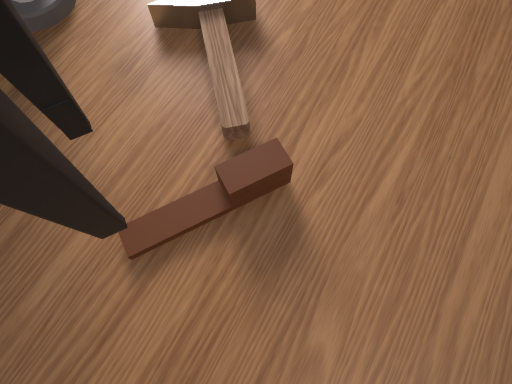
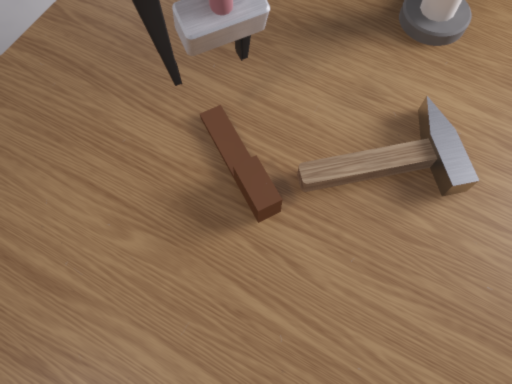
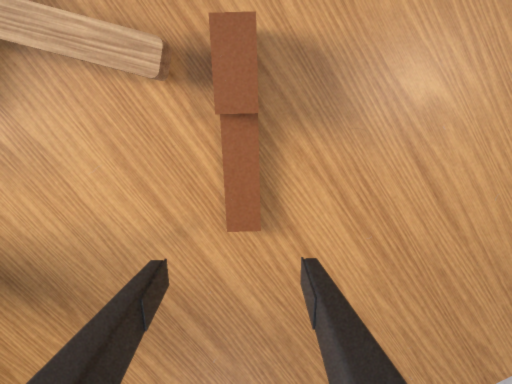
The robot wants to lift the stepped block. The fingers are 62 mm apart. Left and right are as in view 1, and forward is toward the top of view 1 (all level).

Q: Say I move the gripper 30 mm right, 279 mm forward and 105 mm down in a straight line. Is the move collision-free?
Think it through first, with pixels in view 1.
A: Path of the gripper's tip: [96, 177] to [205, 0]
Height above the table: 111 mm to 6 mm
After 232 mm, a finger hits the hammer at [174, 5].
Answer: No.
